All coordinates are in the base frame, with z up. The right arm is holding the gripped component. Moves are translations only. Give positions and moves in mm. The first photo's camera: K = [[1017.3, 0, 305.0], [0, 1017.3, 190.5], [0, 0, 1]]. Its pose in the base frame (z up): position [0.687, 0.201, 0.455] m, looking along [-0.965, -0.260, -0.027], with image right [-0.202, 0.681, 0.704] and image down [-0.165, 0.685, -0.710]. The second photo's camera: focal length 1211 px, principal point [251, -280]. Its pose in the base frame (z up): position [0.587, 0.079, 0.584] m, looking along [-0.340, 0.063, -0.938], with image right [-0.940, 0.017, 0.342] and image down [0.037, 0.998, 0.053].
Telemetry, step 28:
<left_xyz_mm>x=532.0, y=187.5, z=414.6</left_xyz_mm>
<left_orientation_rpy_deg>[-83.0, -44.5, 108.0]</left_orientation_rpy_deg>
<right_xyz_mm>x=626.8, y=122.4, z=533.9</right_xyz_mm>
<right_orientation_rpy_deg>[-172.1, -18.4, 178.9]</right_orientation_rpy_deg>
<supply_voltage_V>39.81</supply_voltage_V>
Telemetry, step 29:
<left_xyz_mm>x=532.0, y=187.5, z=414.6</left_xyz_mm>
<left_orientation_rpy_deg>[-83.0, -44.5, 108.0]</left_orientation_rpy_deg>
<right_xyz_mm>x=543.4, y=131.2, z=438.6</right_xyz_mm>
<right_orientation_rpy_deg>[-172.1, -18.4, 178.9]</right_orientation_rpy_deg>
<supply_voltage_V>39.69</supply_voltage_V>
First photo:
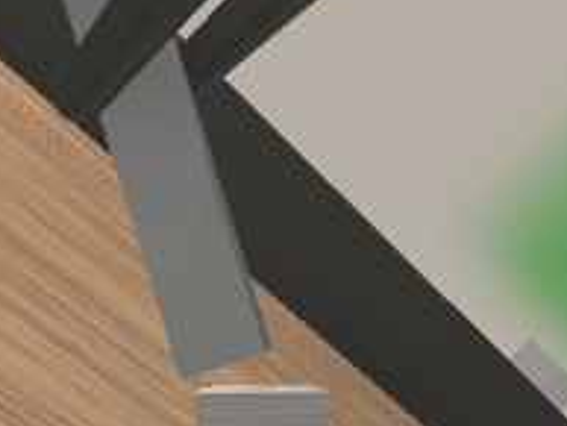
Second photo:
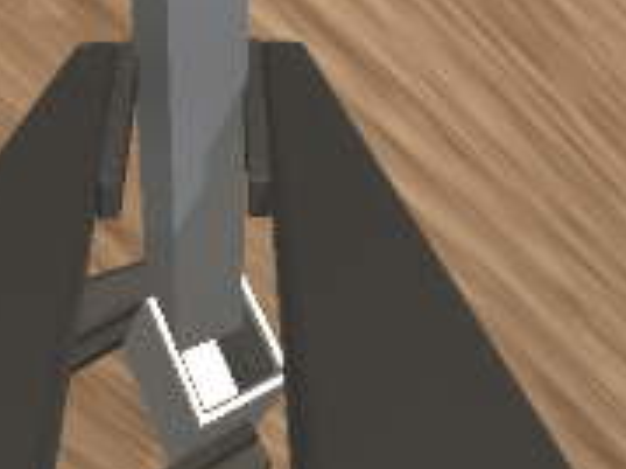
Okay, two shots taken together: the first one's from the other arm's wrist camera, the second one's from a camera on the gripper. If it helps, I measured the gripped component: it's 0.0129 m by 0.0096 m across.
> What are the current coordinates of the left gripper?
x=532.0, y=187.5, z=414.6
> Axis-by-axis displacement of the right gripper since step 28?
x=-83.4, y=8.8, z=-95.3
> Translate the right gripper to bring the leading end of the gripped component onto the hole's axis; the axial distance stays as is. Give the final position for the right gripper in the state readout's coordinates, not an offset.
x=539.8, y=134.4, z=441.9
